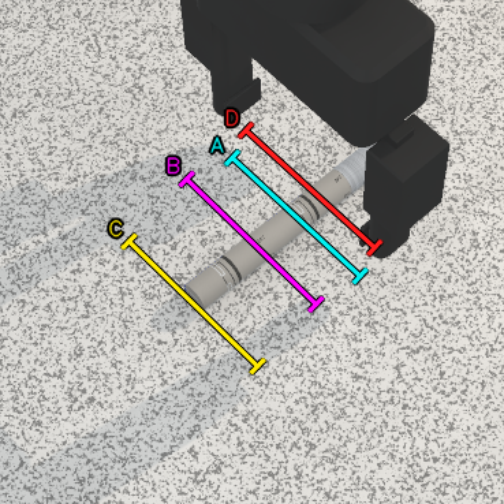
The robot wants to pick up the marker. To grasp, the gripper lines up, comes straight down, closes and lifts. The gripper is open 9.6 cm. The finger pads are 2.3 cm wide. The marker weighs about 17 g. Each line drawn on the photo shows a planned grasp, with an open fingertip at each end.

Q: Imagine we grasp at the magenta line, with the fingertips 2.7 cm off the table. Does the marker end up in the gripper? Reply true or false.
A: false
